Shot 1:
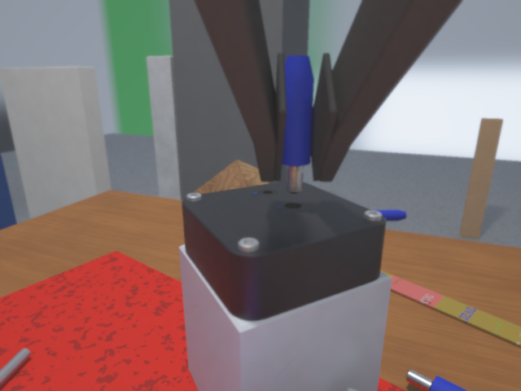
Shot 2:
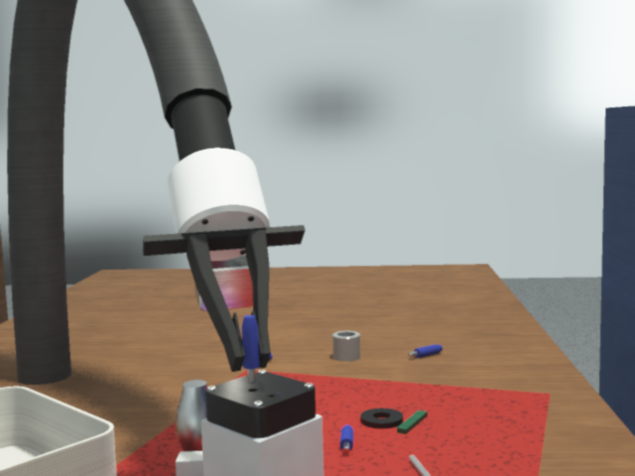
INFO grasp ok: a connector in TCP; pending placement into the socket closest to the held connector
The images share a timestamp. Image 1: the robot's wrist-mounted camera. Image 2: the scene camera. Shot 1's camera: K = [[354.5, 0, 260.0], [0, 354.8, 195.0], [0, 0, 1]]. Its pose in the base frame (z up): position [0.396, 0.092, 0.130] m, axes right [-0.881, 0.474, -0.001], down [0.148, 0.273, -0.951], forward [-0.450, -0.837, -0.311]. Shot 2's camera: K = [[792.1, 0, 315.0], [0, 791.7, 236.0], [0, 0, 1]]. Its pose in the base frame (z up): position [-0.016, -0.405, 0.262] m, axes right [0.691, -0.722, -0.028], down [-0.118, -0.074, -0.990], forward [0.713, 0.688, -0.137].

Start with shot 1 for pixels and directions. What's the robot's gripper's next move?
It's lined up and straight, so guide it straight in.

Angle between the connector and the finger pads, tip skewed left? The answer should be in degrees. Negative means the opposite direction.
0.0

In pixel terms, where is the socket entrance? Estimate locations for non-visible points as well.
(292, 205)

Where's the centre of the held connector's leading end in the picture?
(293, 192)

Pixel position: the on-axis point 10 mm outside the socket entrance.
(293, 179)

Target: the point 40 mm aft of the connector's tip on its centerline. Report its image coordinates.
(297, 75)

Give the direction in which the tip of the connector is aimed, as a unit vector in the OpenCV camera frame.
[0.00, 0.95, 0.31]

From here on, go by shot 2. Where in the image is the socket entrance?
(252, 390)

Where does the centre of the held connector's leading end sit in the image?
(252, 382)

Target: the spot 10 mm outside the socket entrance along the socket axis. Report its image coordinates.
(252, 375)

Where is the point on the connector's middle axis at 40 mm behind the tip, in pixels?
(249, 325)

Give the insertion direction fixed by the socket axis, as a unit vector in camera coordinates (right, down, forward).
[0.03, 0.99, 0.14]

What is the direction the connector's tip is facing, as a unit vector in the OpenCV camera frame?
[0.03, 0.99, 0.14]

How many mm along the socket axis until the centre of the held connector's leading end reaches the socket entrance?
5 mm

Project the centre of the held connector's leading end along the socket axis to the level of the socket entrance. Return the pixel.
(252, 390)

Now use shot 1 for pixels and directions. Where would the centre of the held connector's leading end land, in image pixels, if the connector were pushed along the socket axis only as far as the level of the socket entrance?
(293, 206)

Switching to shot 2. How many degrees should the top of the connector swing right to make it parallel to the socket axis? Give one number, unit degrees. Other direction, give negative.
0.0
